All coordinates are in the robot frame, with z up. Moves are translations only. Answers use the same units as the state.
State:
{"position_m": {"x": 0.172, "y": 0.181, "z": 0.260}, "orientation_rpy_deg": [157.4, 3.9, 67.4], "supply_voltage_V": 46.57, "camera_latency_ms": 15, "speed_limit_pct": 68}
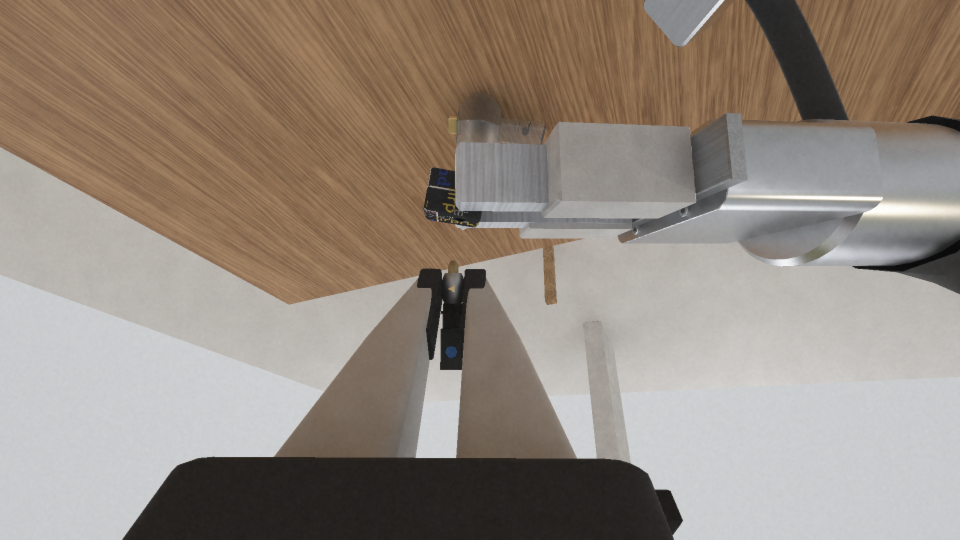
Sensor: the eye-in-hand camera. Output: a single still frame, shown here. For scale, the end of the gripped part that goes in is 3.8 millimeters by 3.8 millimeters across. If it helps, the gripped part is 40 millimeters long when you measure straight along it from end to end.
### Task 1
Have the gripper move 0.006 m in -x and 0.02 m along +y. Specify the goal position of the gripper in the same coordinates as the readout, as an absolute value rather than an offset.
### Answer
{"x": 0.166, "y": 0.201, "z": 0.260}
